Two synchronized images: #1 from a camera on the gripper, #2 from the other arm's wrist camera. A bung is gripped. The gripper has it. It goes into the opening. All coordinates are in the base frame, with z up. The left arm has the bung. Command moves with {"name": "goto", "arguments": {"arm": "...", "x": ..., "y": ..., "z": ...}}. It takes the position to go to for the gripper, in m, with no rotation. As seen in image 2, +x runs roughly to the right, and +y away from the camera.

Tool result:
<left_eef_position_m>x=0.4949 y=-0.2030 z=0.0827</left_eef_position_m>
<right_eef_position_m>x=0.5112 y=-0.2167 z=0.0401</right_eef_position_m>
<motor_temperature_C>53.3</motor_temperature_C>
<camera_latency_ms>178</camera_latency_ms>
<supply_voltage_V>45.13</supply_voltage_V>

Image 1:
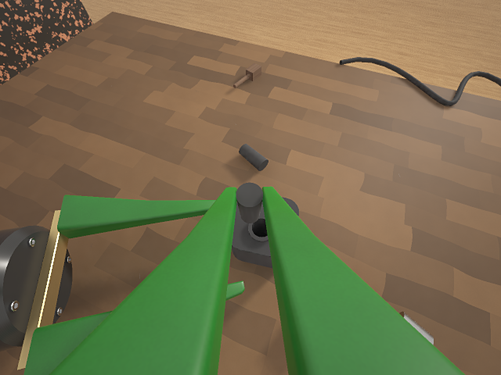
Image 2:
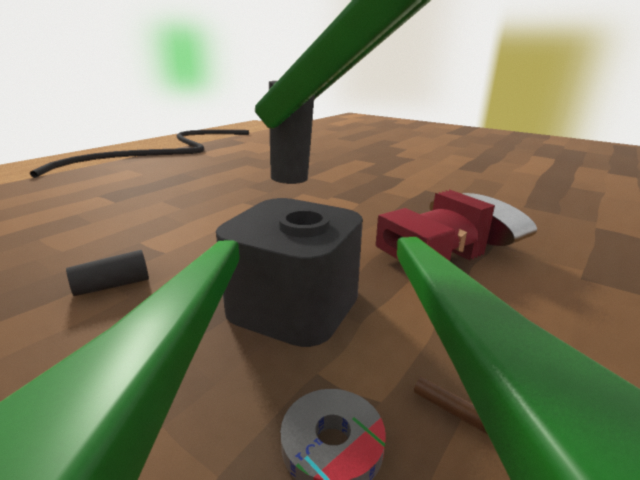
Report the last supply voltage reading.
45.13 V
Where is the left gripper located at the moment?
x=0.4949 y=-0.2030 z=0.0827
